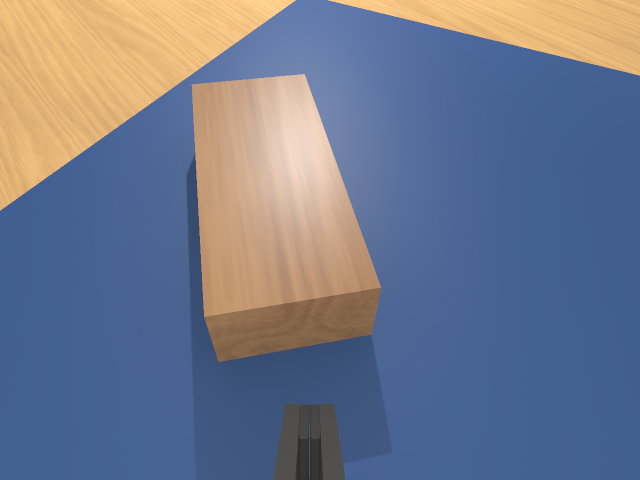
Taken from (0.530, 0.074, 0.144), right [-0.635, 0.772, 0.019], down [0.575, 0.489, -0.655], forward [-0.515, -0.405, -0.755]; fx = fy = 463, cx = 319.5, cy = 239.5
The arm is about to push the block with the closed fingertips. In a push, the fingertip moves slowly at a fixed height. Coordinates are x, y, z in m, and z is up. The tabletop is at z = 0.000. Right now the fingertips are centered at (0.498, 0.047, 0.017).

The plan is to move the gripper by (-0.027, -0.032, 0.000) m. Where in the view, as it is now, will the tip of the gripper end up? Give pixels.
(287, 302)

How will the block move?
It slides along with almost no turn.

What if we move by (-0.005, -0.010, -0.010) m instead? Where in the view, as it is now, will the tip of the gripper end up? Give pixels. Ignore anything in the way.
(293, 408)

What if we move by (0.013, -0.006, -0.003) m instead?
(260, 458)

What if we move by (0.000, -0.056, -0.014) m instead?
(182, 337)
